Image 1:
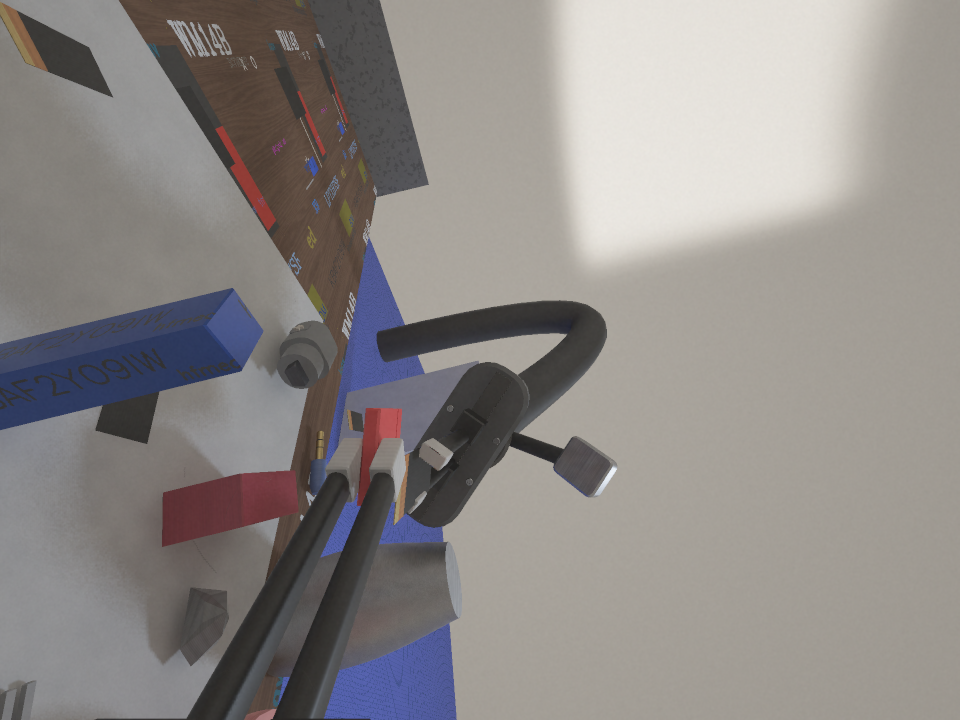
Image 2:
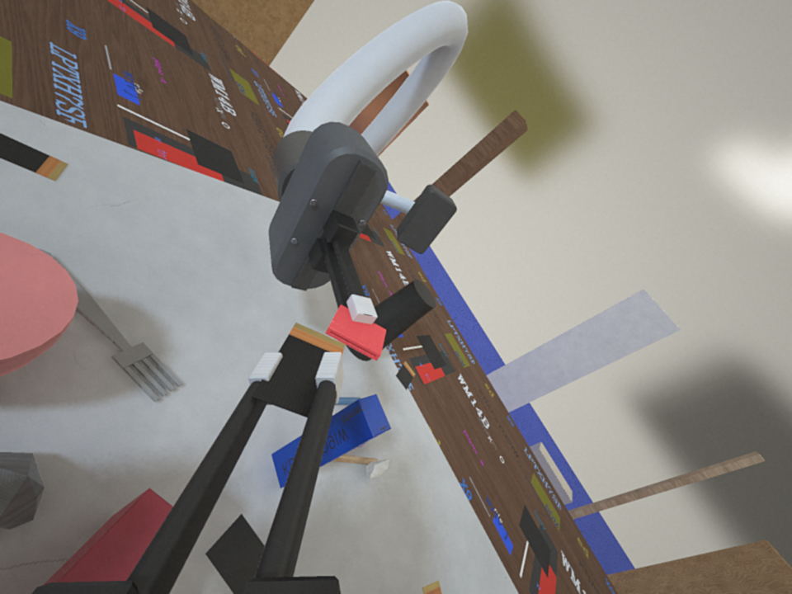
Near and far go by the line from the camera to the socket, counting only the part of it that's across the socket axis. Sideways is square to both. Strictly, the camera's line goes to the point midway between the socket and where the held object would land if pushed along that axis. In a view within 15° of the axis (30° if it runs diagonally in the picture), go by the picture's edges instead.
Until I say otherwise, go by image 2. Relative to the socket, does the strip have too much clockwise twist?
No.
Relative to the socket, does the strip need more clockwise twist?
Yes.
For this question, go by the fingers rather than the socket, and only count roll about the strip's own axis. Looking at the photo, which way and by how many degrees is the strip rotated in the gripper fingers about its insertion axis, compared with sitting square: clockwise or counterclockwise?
clockwise, 29°
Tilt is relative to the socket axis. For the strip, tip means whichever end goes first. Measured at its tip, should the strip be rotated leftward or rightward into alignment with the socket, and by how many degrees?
Rightward, 4°
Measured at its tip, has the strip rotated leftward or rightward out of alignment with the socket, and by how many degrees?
Leftward, 4°
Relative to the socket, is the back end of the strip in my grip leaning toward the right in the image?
Yes
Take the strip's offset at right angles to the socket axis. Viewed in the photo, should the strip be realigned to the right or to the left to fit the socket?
Right
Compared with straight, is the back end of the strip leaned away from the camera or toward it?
Toward the camera
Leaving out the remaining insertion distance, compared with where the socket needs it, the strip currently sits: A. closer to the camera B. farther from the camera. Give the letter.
A
